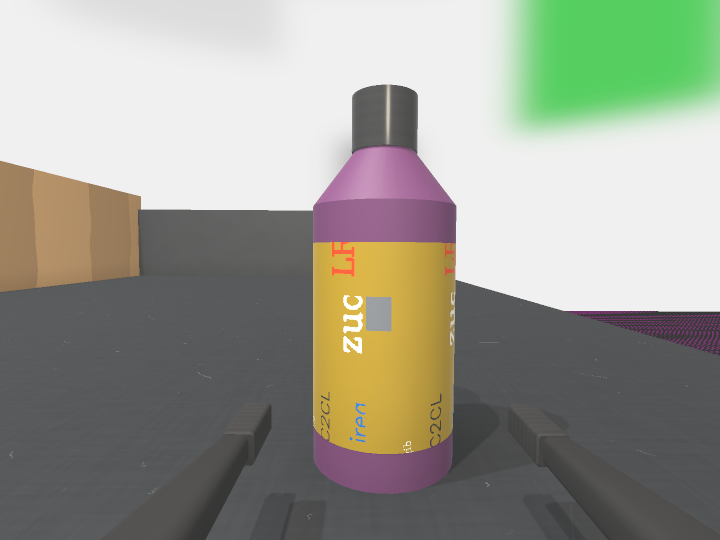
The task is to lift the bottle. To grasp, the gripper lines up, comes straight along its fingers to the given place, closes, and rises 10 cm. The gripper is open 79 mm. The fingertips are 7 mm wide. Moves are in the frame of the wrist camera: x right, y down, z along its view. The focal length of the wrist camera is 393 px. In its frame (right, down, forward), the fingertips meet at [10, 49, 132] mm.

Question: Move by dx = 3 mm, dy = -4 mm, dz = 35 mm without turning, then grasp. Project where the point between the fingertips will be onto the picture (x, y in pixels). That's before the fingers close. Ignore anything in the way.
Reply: [390, 376]

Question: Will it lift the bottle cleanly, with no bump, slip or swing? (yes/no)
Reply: yes

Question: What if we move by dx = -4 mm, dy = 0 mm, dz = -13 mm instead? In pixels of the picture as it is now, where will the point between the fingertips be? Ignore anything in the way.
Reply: [379, 432]

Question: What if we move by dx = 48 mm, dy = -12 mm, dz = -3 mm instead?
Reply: [535, 383]
